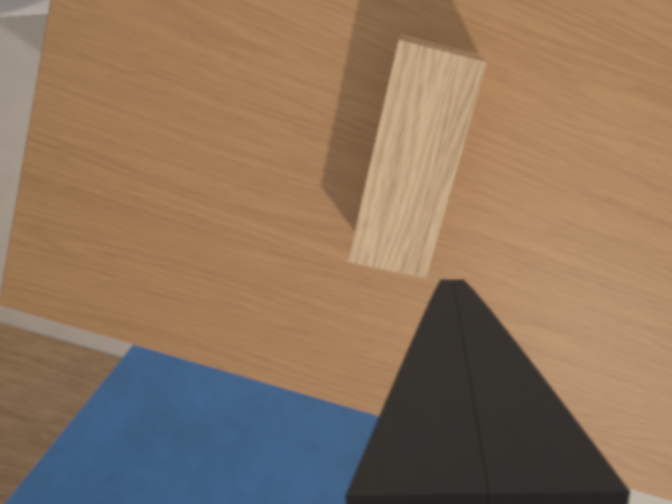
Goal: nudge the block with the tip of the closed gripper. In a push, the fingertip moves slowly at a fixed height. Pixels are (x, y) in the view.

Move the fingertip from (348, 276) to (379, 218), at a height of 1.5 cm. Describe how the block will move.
It slides along with almost no turn.
